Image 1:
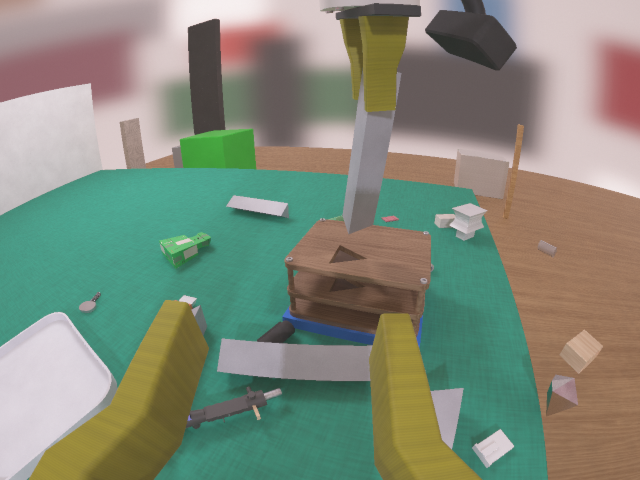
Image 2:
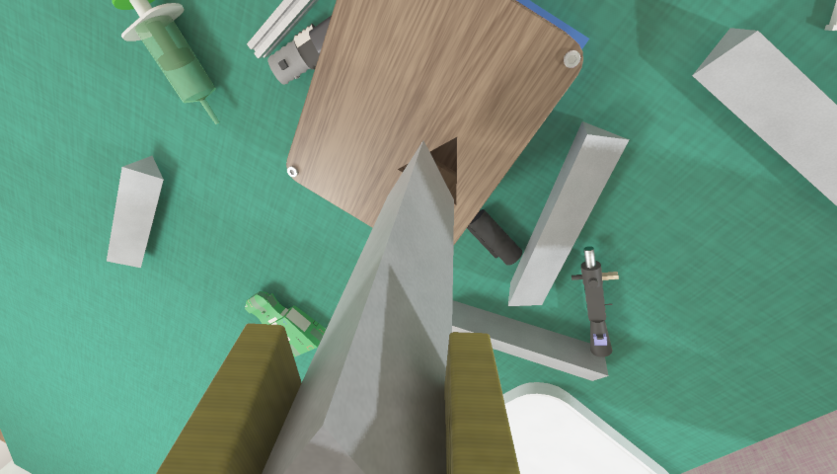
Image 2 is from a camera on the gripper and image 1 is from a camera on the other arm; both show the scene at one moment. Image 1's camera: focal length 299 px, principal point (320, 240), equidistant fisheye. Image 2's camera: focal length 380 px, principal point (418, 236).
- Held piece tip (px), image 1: (354, 224)
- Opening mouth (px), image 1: (345, 255)
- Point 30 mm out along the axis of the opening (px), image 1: (346, 223)
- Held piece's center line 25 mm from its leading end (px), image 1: (359, 197)
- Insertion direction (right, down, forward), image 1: [0.02, 0.89, 0.45]
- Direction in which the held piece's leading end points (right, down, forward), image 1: [-0.08, 0.80, 0.59]
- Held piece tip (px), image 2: (421, 179)
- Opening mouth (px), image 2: (436, 171)
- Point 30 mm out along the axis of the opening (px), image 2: (419, 197)
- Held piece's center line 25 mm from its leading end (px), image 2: (415, 202)
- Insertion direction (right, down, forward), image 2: [0.26, -0.50, 0.83]
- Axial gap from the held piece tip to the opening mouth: 28.2 mm
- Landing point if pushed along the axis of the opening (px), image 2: (437, 156)
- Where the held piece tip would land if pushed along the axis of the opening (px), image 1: (353, 254)
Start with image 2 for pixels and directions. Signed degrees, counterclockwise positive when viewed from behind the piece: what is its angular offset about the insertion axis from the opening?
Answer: +26
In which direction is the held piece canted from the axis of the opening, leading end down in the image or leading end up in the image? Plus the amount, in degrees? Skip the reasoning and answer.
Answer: 4 deg down
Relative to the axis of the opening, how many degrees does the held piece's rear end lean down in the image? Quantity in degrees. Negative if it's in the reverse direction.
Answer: -4
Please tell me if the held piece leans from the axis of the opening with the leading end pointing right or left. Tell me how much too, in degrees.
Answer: 10 deg left
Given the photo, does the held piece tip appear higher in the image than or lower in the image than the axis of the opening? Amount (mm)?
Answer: 7.2 mm higher
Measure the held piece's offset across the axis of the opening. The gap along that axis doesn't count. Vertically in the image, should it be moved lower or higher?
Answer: Lower
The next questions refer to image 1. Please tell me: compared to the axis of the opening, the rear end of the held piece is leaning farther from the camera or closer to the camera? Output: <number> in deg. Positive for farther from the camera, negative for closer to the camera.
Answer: -9
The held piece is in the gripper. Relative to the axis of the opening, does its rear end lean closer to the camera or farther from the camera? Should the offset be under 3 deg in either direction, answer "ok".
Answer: Closer
